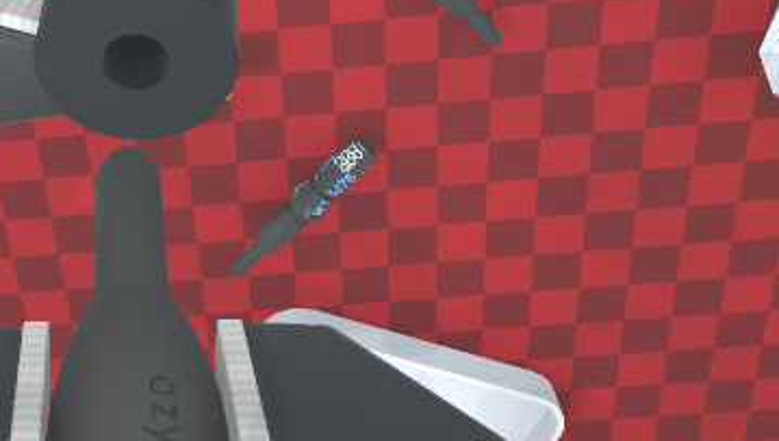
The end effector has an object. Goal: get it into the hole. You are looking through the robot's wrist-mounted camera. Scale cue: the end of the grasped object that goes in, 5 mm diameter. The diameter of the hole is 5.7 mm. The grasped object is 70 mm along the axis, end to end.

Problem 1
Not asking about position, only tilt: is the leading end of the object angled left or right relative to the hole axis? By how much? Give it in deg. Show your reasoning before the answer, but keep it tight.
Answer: Leading end at (127, 161)
20 mm back along its center line: (135, 372)
If it were straight, that would be at (108, 372)
The difference has a component of 26.1 px right
At about 15.69 px/mm, that's 26.1 / 15.69 = 1.7 mm
Its rear end leans asin(1.7 / 20) = 5° that way, so its leading end points left
Answer: left, 5 deg
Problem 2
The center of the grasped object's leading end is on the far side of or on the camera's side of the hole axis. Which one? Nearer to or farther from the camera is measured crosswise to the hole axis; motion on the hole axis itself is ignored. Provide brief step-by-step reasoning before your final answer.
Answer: Leading end at (127, 161), hole at (135, 62)
Gap along the axis ≈ 10.5 mm
Pushed straight in, it lands at (134, 76)
Its miss has a component of 14.5 px away from the camera
Scale that way ≈ 9.46 px/mm
Offset = 14.5 / 9.46 = 1.5 mm
Answer: far side
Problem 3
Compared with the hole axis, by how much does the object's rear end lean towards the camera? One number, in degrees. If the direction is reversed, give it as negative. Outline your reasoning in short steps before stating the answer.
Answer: Leading end at (127, 161)
20 mm back along its center line: (135, 372)
If it were straight, that would be at (108, 372)
The difference has a component of 1.7 px towards the camera
At about 9.92 px/mm, that's 1.7 / 9.92 = 0.2 mm
Its rear end leans asin(0.2 / 20) = 1° that way, so its leading end points away from the camera
Answer: 1
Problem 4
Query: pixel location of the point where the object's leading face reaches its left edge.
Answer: (107, 160)
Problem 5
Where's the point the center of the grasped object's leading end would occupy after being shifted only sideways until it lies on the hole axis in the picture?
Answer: (128, 146)
